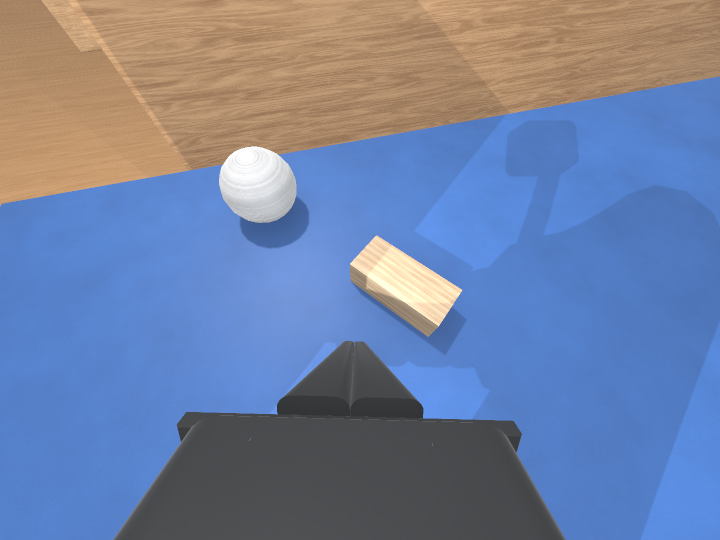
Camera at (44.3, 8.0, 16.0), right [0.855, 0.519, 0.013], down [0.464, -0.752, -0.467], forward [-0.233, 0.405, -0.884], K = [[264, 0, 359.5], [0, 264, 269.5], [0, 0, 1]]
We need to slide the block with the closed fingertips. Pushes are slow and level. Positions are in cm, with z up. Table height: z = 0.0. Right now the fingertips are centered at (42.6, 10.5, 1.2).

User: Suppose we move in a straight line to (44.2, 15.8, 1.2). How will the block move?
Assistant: It slides, and turns counterclockwise by about 40° (seen from above).

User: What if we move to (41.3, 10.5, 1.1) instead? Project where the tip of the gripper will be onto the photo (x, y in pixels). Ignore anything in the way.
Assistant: (334, 334)

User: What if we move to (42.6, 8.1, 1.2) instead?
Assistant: (329, 387)

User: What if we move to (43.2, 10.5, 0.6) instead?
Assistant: (364, 354)

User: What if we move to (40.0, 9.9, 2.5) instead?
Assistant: (306, 324)
